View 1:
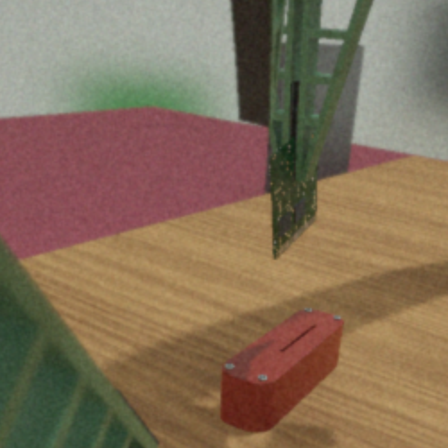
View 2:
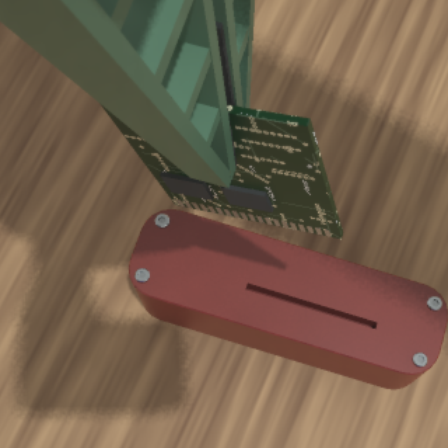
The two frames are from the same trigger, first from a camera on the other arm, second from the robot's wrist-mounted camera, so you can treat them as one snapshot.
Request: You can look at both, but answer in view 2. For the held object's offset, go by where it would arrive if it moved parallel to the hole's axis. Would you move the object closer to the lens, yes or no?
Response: Yes
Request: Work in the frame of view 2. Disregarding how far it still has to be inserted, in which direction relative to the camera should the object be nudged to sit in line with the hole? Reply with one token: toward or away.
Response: toward
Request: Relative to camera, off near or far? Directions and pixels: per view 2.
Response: Far
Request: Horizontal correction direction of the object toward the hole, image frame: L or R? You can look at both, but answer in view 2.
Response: R
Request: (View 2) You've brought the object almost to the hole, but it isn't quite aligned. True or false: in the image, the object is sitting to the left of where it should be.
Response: True
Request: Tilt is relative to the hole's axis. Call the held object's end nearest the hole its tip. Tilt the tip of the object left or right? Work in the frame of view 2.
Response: Left
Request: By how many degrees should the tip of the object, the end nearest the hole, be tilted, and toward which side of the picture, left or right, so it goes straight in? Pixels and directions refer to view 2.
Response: 14.2° to the left
